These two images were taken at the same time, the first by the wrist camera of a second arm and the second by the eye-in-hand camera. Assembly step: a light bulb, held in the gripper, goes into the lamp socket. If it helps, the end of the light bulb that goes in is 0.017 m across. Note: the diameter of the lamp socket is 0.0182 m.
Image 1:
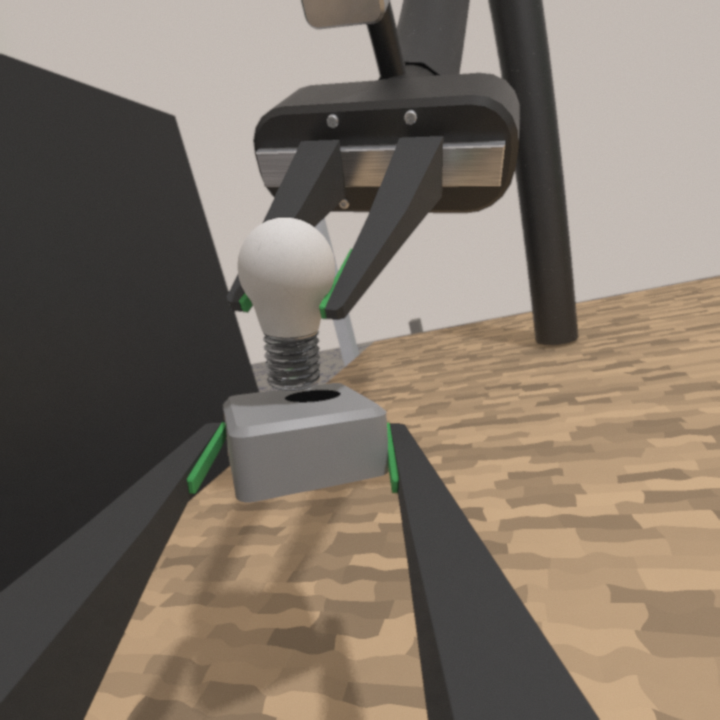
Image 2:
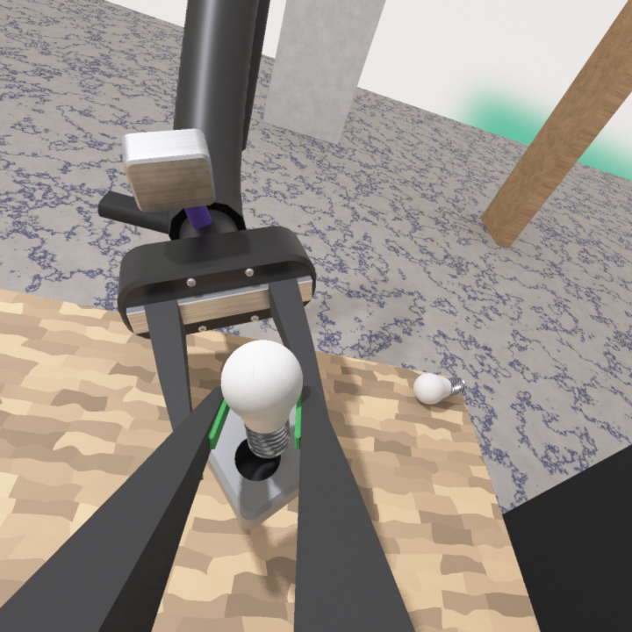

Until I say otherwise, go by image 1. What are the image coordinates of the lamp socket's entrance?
[312, 395]

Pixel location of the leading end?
[293, 380]

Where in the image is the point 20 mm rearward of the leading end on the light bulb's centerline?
[290, 318]

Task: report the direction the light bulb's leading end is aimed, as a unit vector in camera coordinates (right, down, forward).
[0.00, 0.93, 0.37]

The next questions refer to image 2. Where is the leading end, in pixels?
[269, 439]

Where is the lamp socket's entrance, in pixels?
[257, 457]

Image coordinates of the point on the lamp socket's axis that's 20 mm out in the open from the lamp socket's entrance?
[259, 438]

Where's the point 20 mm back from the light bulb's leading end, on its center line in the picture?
[265, 407]

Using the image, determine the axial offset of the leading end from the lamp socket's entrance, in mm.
6.1

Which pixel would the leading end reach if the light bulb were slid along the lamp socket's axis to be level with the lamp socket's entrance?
[268, 445]

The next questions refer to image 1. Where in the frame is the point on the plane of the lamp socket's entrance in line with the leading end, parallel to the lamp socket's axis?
[295, 399]

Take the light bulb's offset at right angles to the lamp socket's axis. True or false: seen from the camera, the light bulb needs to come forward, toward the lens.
False

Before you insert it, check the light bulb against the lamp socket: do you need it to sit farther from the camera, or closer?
Farther

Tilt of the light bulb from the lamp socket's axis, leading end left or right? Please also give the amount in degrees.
1° left

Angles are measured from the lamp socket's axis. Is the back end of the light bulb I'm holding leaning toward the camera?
Yes.

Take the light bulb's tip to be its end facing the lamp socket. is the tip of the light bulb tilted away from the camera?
yes

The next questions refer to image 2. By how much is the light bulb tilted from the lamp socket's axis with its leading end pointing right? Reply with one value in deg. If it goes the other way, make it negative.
7
